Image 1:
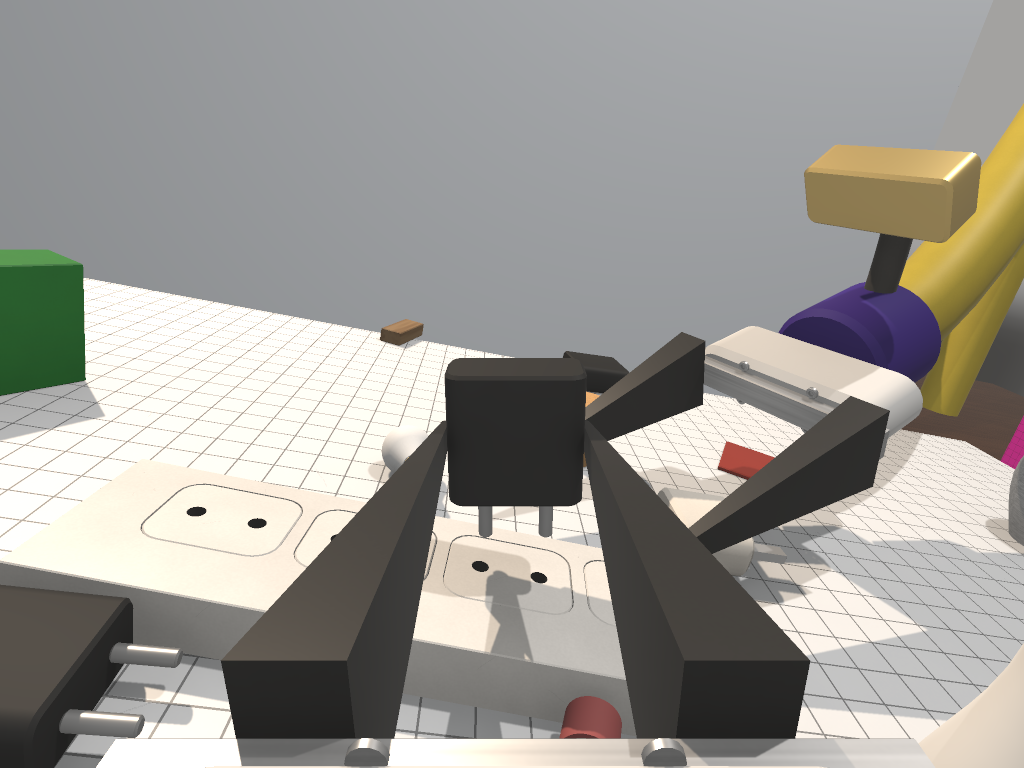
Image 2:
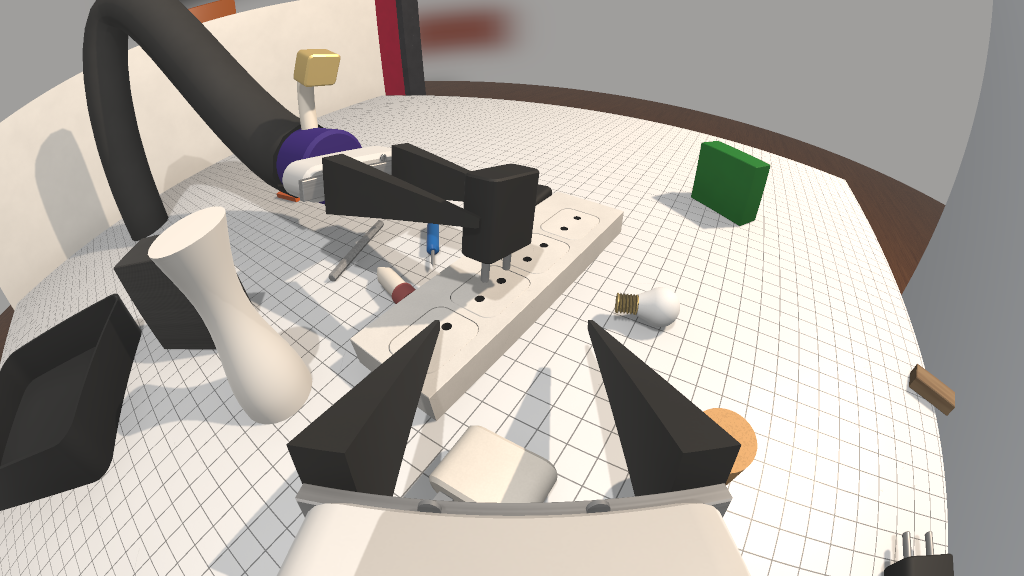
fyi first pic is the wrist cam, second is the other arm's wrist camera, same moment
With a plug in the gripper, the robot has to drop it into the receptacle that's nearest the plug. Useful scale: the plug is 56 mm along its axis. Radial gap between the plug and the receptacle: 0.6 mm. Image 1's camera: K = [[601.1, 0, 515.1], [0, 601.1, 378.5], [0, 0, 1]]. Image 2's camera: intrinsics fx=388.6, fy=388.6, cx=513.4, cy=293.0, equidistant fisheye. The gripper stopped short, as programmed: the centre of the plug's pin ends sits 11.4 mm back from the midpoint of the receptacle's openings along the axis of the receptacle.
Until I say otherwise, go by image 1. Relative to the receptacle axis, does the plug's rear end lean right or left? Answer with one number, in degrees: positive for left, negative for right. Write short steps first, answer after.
Bottom at [515, 534]
50 mm back along its center line: [515, 385]
If it were straight, that would be at [550, 389]
The difference has a component of 34.4 px left
At about 3.43 px/mm, that's 34.4 / 3.43 = 10.0 mm
Its rear end leans asin(10.0 / 50) = 12° that way, so its bottom points right
Answer: 12

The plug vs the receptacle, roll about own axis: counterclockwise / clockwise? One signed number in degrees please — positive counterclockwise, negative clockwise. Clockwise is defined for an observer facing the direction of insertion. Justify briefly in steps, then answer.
Across its bottom, its midline runs from [479, 534] to [552, 534]
Matched to the receptacle, that would run from [479, 533] to [552, 535]
So it's rolled about 2° counterclockwise
Answer: 2

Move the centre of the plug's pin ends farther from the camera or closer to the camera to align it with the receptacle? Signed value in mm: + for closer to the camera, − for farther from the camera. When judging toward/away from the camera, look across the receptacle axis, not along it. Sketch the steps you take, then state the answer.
Image 1: bottom at [515, 534], receptacle at [509, 571]
Image 2: bottom at [495, 274], receptacle at [490, 289]
Let g be the gap along the axis, d the offset away from image 1's camera, and s the offset to the right in image 1
s ≈ -0.9 mm
In image 1 it looks 11.5 mm out along the axis: 0.81 g + 0.58 d = 11.5
In image 2 it looks 7.5 mm out along the axis: 0.78 g - 0.46 d - 0.42 s = 7.5
Solving: g = 11.4 mm, d = 3.9 mm
Answer: 3.9

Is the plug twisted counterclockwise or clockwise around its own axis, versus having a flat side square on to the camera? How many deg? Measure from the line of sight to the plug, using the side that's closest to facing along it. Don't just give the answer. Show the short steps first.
Across its bottom, its midline runs from [479, 534] to [552, 534]
Square to the camera, that would run from [479, 534] to [552, 534]
So it's rolled about 0°
Answer: 0°
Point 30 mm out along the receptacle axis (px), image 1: [529, 489]
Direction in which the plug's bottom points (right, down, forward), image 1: [0.00, 0.95, 0.32]
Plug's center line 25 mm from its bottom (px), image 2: [499, 230]
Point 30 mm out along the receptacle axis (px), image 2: [487, 243]
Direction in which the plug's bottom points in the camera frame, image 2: [-0.09, 0.86, 0.50]
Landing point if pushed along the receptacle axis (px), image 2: [496, 291]
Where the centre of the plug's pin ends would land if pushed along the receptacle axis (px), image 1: [508, 564]

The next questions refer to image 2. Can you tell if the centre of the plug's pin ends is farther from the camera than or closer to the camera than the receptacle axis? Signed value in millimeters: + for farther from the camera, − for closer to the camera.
-2.1
